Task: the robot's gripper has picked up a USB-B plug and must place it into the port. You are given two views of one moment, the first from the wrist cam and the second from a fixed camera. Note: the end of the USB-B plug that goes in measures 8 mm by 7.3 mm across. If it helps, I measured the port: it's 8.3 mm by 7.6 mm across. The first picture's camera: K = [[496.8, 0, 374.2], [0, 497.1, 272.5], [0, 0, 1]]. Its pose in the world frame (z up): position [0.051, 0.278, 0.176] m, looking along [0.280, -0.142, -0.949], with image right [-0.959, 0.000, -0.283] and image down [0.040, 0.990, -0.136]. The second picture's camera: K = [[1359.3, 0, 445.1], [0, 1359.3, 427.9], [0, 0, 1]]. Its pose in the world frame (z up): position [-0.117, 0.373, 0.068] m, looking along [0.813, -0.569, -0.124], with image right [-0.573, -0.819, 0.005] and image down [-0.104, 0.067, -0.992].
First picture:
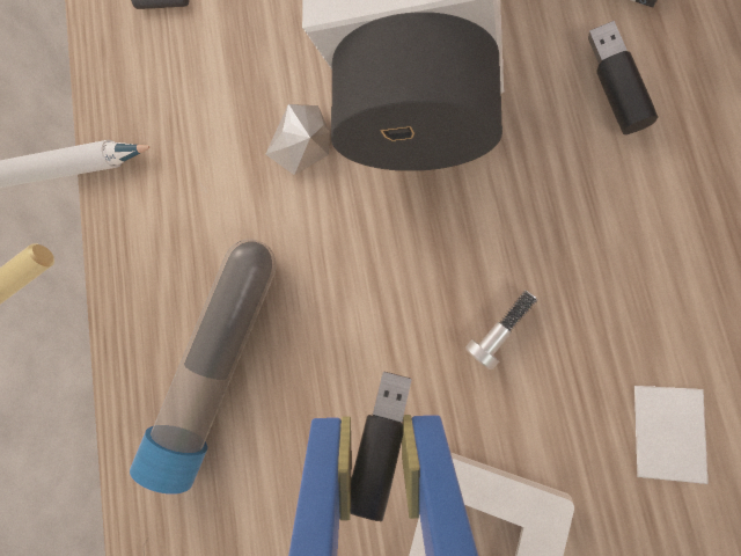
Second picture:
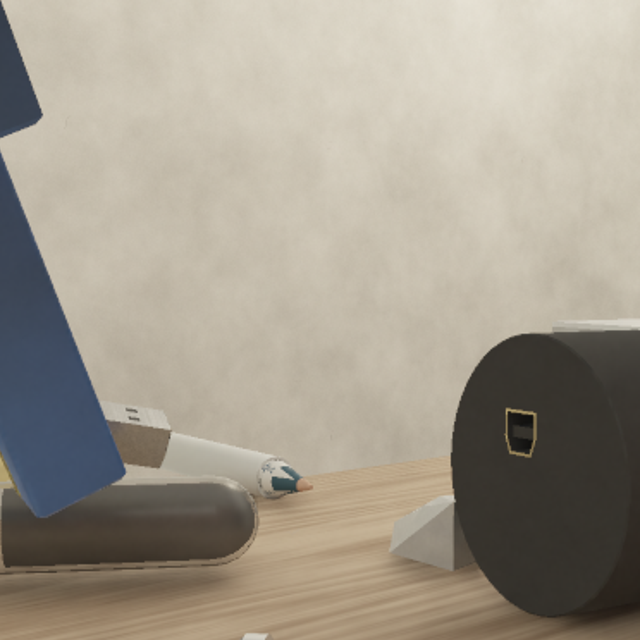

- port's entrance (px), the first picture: (398, 134)
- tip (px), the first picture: (396, 375)
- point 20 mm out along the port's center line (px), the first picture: (399, 197)
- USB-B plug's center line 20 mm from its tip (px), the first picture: (379, 449)
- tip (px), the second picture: (163, 441)
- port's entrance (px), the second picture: (520, 433)
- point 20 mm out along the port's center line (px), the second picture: (433, 440)
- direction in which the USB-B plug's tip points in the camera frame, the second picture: [0.90, 0.16, 0.41]
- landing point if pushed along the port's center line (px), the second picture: (519, 413)
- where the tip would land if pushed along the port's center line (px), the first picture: (395, 129)

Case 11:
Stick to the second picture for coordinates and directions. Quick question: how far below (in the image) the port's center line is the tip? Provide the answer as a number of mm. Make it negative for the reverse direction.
-3.7

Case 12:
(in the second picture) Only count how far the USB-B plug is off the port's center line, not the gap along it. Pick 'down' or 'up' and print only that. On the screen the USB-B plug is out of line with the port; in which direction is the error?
up

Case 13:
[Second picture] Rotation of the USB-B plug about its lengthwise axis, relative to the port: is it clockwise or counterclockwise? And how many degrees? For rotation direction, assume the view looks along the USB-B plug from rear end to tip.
clockwise, 17°

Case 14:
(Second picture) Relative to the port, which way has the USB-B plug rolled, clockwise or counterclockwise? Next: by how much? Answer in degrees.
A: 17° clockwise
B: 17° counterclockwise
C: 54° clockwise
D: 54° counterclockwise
A

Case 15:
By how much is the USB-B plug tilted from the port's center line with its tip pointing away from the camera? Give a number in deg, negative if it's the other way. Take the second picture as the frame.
-10

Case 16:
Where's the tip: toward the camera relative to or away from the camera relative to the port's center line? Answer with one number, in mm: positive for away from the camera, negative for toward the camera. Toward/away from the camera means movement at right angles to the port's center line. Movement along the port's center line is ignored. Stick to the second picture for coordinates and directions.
-0.3

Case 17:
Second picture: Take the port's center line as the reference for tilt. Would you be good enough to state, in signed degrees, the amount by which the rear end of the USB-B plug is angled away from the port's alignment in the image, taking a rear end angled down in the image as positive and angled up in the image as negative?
-13°

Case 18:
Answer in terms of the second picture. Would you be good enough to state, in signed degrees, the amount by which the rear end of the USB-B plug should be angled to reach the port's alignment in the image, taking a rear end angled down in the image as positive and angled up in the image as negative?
+13°

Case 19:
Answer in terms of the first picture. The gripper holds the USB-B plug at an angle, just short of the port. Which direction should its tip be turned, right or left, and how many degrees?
Left, 14 degrees
